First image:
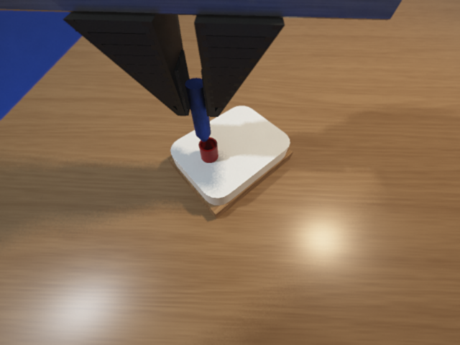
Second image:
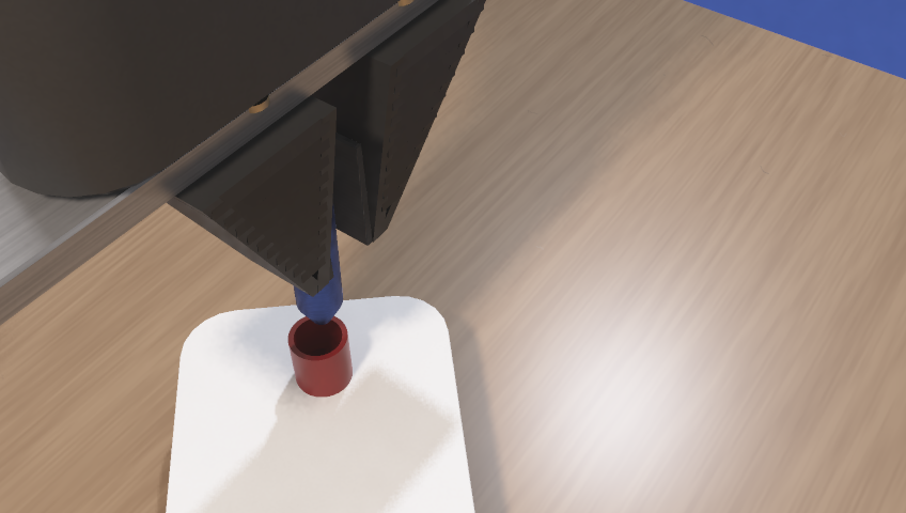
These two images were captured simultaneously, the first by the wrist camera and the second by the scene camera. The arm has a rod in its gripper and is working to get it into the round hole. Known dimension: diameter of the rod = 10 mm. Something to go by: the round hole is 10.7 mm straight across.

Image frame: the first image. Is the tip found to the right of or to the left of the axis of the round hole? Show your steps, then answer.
Tip at x=204, y=139, round hole at x=208, y=144
Gap along the axis ≈ 4.7 mm
Pushed straight in, it lands at x=205, y=144
Its miss has a component of 2.9 px left
Scale that way ≈ 1.45 px/mm
Offset = 2.9 / 1.45 = 2.0 mm
Final answer: left
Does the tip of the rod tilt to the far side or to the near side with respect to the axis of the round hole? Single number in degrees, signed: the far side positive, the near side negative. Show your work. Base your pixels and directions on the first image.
If it were straight, the rod would be seen about 42° from end-on
It's seen about 44° from end-on
Its tail end leans 44 - 42 = 2° to the far side, so its tip points to the near side
Final answer: -2
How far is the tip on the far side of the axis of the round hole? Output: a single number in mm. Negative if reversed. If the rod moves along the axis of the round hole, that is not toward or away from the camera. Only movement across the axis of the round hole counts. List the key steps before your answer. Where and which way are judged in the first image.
The first image: tip at x=204, y=139, round hole at x=208, y=144
The second image: tip at x=321, y=317, round hole at x=317, y=336
Let g be the gap along the axis, d the offset away from the first image's camera, and s the offset to the right in the first image
s ≈ -2.0 mm
In the first image it looks 3.4 mm out along the axis: 0.65 g + 0.76 d + 0.01 s = 3.4
In the second image it looks 4.0 mm out along the axis: 0.62 g - 0.46 d - 0.63 s = 4.0
Solving: g = 4.7 mm, d = 0.4 mm
Final answer: 0.4
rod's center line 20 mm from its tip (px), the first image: x=200, y=115
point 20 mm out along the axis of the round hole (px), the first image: x=204, y=122
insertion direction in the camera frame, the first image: [-0.01, 0.52, 0.85]
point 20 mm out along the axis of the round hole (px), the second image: x=307, y=276
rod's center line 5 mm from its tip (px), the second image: x=320, y=302
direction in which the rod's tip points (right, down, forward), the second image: [-0.02, 0.66, 0.75]
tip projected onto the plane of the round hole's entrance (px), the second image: x=324, y=330
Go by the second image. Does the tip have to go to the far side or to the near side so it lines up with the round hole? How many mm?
1.3 mm to the near side
